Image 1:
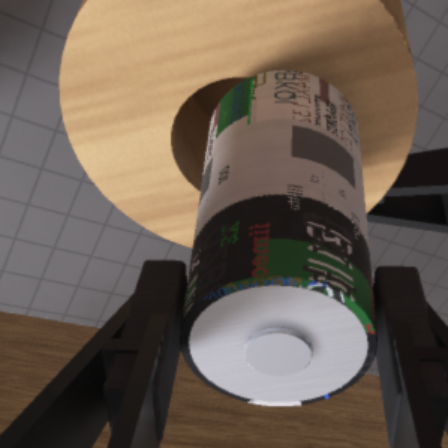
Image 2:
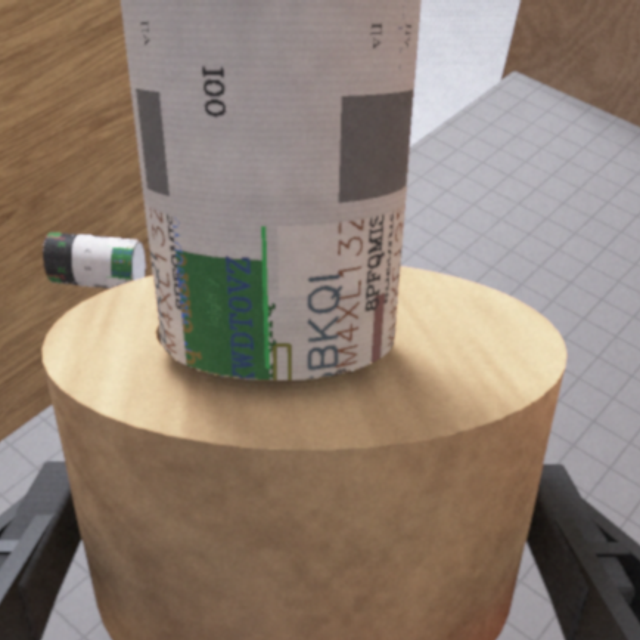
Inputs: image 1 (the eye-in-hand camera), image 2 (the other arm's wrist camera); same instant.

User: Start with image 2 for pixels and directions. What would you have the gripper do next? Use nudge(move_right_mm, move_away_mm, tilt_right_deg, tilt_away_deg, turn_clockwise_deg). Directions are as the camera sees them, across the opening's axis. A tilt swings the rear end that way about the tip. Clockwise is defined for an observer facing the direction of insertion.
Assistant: nudge(-1.6, 9.2, 0, 0, 0)
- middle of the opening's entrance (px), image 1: (245, 146)
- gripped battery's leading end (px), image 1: (284, 139)
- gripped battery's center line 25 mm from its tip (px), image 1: (282, 211)
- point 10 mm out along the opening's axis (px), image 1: (243, 173)
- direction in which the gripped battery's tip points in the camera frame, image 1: [0.03, -0.77, 0.64]
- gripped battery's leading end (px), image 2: (278, 335)
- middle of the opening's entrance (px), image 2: (267, 327)
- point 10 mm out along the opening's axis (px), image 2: (265, 260)
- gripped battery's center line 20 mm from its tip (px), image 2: (275, 180)
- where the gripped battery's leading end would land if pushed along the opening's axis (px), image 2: (278, 349)
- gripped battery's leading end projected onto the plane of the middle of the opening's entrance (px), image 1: (284, 134)
